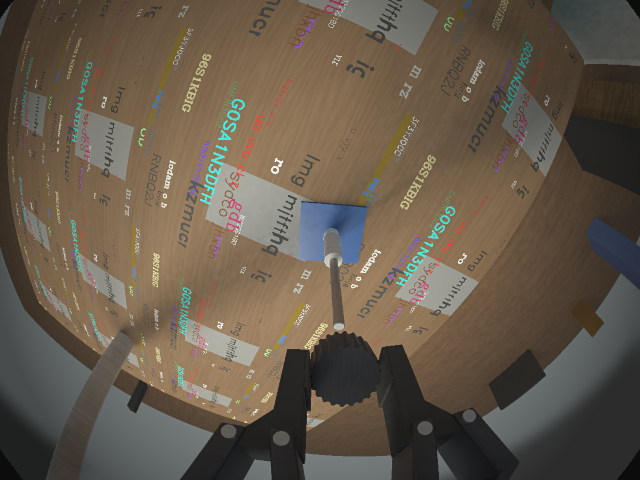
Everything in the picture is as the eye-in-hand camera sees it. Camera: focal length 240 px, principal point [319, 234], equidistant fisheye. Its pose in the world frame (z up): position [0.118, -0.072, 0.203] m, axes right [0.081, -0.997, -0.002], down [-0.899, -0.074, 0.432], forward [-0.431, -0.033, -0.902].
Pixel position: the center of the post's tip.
[339, 326]
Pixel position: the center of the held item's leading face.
[341, 359]
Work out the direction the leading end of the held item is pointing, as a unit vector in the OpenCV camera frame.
[-0.01, 0.11, 0.99]
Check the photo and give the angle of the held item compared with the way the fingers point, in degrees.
31°
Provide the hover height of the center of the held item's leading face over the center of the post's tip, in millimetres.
25.1 mm
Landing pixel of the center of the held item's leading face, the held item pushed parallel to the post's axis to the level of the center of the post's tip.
[338, 320]
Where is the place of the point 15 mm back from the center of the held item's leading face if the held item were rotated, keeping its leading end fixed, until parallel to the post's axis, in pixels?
[343, 388]
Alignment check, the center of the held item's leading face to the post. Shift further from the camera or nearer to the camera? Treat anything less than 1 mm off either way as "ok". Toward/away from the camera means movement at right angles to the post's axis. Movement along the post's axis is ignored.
further
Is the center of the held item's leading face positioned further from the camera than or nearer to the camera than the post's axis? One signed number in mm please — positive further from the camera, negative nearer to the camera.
-5.3
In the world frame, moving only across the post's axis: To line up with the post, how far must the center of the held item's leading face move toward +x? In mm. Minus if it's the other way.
-5.1
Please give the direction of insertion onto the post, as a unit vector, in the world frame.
[0.00, 0.00, -1.00]
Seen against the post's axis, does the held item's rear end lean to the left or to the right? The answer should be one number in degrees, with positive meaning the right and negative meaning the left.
4
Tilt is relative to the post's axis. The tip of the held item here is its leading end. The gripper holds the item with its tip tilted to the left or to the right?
The tip is tilted to the left.
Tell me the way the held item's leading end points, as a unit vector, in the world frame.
[-0.53, -0.03, -0.85]
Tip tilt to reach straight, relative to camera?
32° toward the camera.
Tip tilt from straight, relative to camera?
32° away from the camera.
